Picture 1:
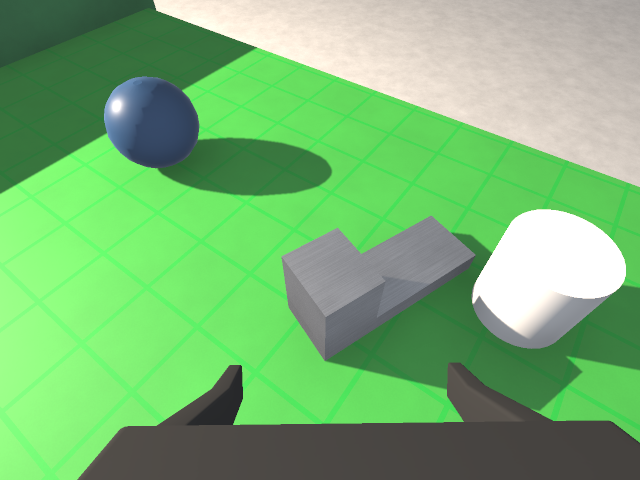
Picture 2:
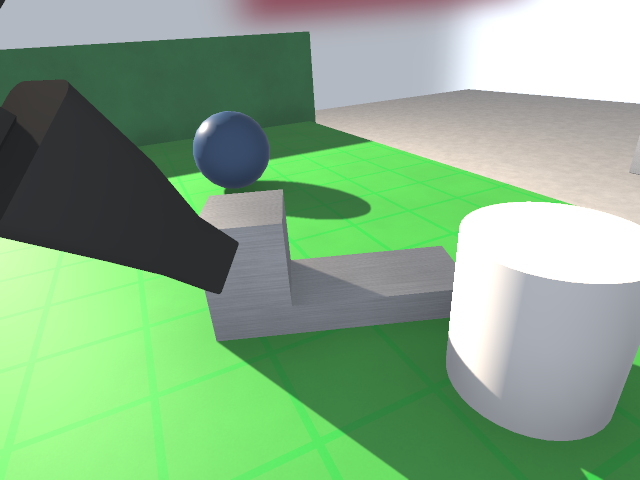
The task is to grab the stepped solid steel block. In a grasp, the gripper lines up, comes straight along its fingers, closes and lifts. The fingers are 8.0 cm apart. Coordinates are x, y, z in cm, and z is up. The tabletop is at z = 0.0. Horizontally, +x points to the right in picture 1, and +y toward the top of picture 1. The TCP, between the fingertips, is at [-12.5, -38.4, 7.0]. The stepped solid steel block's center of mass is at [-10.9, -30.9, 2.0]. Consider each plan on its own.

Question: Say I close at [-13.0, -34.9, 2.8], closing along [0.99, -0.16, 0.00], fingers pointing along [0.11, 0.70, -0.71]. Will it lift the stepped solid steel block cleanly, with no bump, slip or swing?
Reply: No.

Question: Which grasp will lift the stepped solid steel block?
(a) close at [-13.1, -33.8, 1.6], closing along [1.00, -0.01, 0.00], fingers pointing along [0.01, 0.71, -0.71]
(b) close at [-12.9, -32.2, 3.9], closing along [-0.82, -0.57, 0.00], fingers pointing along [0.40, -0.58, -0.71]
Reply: (b)

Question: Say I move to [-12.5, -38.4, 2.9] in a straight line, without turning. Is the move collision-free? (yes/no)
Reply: yes

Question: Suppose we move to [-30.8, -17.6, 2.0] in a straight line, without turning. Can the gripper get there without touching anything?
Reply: No.

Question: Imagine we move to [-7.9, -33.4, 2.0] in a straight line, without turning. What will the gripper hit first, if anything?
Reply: The stepped solid steel block

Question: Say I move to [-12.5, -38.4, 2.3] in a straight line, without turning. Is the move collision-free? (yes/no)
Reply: yes
